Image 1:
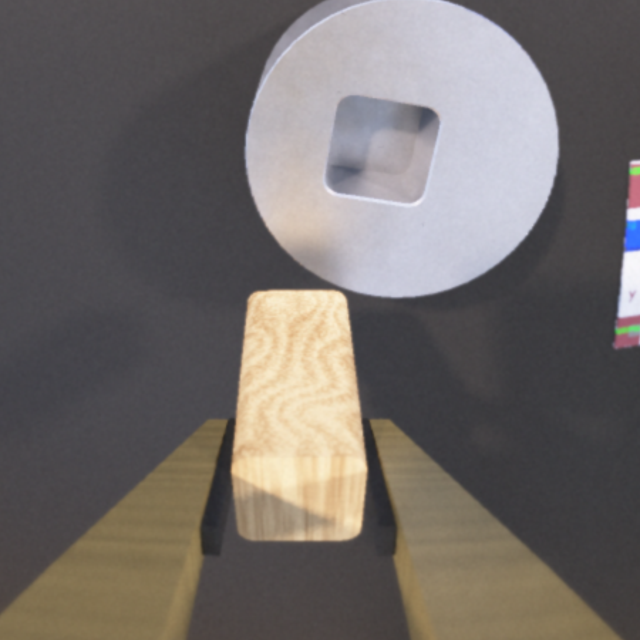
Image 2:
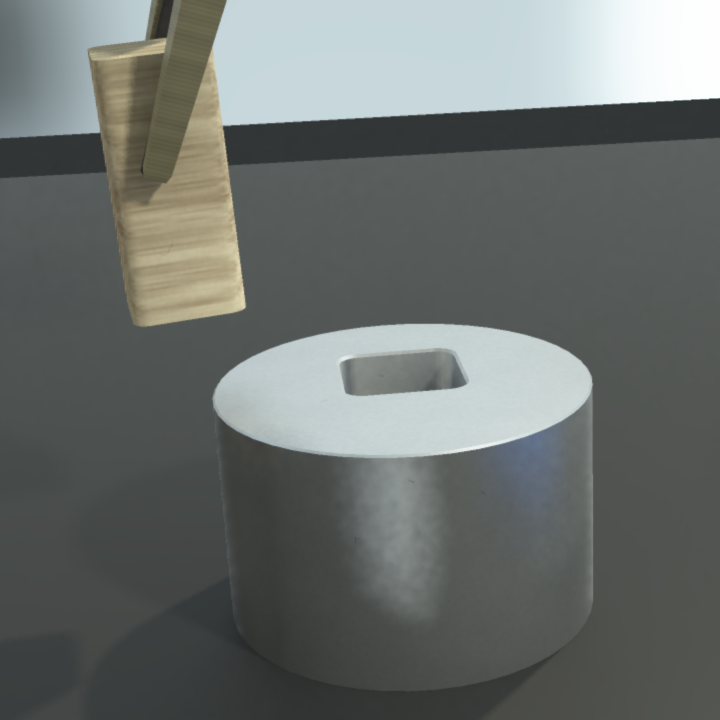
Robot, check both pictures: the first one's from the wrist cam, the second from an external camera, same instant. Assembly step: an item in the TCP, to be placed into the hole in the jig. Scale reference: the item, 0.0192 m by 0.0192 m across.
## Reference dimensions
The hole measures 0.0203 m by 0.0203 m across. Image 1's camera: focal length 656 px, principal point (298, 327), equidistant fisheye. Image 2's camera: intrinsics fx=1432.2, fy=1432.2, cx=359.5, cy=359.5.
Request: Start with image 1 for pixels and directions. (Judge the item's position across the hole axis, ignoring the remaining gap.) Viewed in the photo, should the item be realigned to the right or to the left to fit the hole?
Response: Right
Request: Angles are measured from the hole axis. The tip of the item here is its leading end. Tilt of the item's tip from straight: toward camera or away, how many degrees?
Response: Toward, 2.4°
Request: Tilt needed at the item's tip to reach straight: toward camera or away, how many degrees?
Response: Away, 2.4°
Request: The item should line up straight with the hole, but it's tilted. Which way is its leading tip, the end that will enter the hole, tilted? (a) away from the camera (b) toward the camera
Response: b
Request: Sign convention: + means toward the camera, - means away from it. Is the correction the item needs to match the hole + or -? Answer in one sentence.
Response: The correction is +.
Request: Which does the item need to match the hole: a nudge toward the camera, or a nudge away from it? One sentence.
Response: It needs a nudge toward the camera.
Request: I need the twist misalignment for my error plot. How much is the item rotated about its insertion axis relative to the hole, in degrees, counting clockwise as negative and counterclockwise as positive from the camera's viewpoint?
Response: 8.3°
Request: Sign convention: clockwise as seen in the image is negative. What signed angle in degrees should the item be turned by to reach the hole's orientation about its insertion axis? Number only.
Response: -8.3
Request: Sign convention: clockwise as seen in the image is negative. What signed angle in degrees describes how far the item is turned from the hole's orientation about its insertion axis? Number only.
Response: 8.3
